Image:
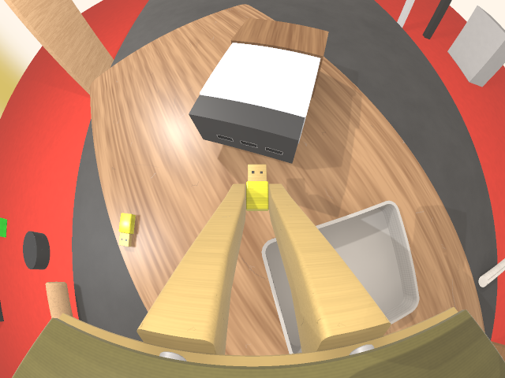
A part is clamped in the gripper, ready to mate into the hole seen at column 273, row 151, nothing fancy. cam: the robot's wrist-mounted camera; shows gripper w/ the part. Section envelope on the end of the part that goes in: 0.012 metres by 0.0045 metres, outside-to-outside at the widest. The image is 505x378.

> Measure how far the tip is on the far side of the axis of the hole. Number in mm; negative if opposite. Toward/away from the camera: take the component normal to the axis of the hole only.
-6

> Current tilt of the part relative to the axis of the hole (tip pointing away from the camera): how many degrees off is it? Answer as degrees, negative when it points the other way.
3.4

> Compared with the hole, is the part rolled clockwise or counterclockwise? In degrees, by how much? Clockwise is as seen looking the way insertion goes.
clockwise, 4.0°

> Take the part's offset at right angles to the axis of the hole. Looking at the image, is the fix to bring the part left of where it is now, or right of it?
The fix is to bring it right.
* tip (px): (257, 165)
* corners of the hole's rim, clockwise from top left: (265, 147), (282, 151), (282, 154), (265, 150)
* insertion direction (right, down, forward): [0.32, -0.92, 0.23]
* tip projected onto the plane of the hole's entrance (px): (264, 144)
